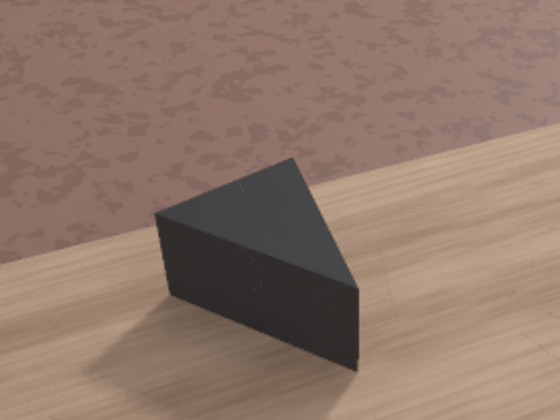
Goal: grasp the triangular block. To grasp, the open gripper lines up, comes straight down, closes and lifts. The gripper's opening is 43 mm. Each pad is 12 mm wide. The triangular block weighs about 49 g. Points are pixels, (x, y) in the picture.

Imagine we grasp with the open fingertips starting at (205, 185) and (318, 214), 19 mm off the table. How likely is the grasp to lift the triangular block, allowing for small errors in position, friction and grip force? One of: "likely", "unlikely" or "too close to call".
too close to call
